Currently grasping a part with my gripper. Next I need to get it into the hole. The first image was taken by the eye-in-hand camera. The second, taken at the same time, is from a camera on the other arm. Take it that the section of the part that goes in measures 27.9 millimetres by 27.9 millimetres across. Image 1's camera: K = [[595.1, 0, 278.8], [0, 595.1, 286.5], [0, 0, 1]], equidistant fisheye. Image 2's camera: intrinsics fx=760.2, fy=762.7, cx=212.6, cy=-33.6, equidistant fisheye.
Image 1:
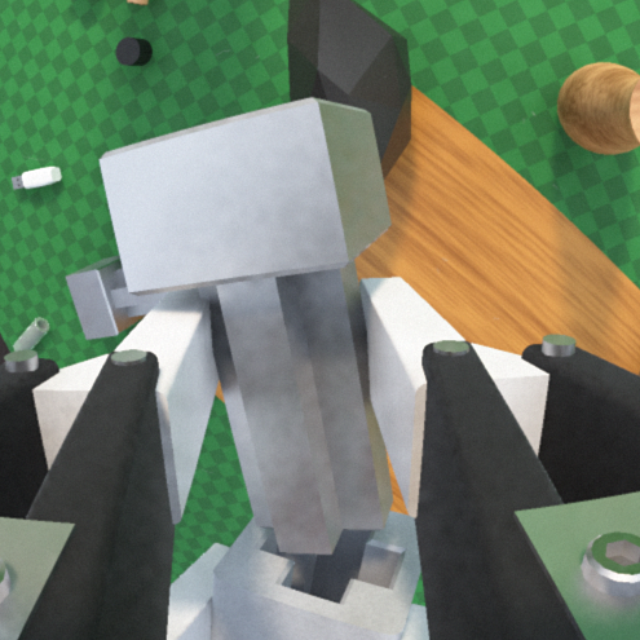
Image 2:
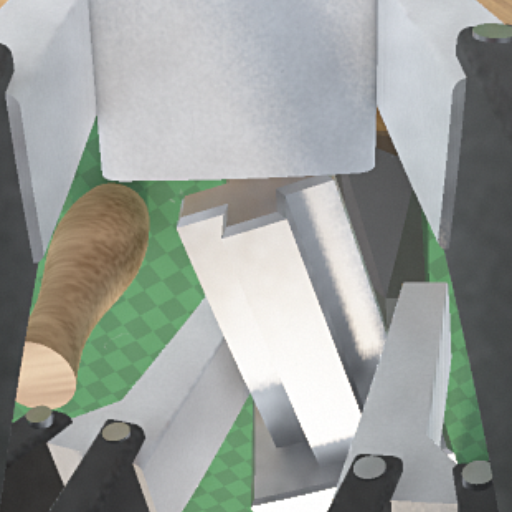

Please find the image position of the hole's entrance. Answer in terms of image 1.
[332, 549]

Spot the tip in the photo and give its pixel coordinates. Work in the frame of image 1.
[326, 518]

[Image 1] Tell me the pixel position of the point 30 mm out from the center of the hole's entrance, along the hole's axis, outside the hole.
[352, 438]

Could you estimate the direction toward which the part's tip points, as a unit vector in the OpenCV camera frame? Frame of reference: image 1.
[0.20, 0.96, 0.18]

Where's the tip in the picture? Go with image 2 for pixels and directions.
[251, 185]

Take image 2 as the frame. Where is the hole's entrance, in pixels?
[237, 128]

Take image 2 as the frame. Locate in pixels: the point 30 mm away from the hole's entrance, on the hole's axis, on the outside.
[241, 277]

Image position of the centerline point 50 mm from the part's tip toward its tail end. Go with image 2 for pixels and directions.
[332, 391]

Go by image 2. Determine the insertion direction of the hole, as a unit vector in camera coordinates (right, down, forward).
[-0.04, -0.99, -0.15]

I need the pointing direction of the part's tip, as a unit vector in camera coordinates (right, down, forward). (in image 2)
[-0.34, -0.93, -0.13]

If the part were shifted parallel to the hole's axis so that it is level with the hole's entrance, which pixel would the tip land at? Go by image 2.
[250, 132]

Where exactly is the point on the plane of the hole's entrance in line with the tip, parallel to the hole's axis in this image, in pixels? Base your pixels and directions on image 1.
[320, 552]

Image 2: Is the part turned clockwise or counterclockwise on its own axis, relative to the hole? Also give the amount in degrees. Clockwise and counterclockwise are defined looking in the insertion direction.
Counterclockwise, 2 degrees

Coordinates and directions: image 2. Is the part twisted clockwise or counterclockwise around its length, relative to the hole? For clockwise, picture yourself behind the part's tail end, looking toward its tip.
Counterclockwise

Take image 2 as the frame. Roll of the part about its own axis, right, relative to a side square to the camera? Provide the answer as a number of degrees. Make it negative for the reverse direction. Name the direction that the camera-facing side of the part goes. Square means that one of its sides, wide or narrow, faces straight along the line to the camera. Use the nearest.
-9

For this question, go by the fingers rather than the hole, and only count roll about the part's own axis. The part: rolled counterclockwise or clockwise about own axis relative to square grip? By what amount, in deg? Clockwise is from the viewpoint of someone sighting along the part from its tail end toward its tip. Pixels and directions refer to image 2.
Clockwise, 20 degrees

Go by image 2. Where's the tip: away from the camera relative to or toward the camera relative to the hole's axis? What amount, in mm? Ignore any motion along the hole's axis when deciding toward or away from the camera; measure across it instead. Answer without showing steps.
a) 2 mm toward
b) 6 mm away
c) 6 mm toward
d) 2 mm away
a

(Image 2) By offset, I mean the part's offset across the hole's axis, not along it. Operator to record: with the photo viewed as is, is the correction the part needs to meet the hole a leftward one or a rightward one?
Leftward

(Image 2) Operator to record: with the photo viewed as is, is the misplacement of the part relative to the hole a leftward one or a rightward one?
Rightward

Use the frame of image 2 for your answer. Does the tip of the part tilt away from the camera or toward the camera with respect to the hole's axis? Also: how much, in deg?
0 degrees

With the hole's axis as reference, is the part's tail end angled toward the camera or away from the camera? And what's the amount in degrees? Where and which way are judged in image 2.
0 degrees

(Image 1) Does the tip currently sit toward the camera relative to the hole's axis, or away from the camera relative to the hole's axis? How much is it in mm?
Toward, 2 mm

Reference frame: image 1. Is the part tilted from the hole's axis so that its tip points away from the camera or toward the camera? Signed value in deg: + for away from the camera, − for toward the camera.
-3
